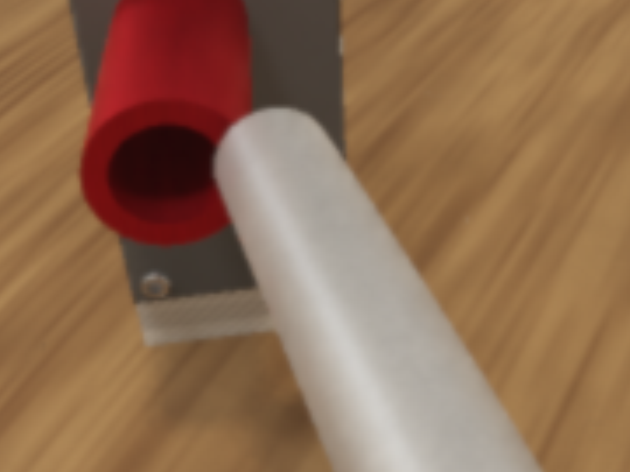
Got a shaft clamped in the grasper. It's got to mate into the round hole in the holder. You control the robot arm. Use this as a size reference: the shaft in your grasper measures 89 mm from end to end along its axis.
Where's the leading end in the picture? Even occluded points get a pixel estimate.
(270,156)
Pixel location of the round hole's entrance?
(167,175)
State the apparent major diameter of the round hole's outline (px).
120
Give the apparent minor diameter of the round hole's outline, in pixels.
100
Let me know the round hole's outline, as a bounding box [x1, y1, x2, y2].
[107, 124, 227, 224]
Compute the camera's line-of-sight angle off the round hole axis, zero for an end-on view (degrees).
32
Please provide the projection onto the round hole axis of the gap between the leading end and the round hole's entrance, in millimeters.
2.4
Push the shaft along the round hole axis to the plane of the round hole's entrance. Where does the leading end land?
(269,147)
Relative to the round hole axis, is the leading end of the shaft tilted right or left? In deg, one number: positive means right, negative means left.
-9
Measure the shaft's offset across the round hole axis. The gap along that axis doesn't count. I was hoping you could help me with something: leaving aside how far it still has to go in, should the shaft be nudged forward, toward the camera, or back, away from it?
back
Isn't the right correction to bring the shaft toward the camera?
No
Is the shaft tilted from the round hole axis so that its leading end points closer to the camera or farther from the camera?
Farther
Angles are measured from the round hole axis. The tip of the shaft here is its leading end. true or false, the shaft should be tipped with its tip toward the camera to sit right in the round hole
true
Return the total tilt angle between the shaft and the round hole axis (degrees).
12
